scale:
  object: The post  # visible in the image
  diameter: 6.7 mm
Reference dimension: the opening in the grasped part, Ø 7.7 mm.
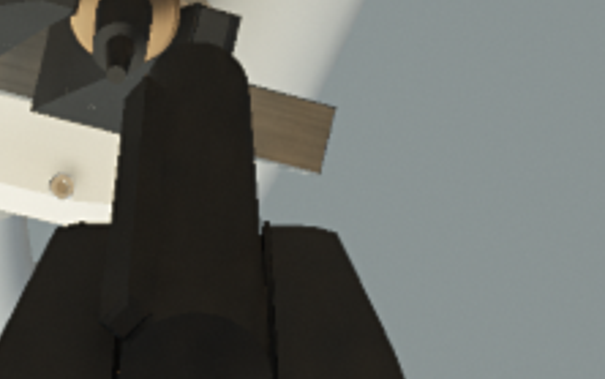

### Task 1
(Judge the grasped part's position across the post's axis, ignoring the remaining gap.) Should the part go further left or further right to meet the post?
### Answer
left
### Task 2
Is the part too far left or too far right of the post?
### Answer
right
